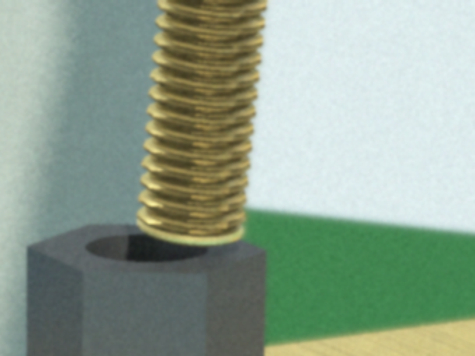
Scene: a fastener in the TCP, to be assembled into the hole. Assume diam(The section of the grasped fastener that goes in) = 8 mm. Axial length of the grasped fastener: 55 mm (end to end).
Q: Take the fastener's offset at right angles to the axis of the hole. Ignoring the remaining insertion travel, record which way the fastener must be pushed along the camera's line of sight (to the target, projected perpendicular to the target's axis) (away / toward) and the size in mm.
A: Away, 1.4 mm
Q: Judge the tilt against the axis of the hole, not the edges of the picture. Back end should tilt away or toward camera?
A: away
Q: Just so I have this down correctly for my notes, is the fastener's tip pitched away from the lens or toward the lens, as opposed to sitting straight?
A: Away
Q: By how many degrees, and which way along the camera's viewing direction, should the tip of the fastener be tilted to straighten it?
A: 4° toward the camera
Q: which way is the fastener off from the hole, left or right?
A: right
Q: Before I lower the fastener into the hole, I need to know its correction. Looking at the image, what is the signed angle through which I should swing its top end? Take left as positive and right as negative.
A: 5°
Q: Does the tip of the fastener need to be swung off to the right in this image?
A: Yes.
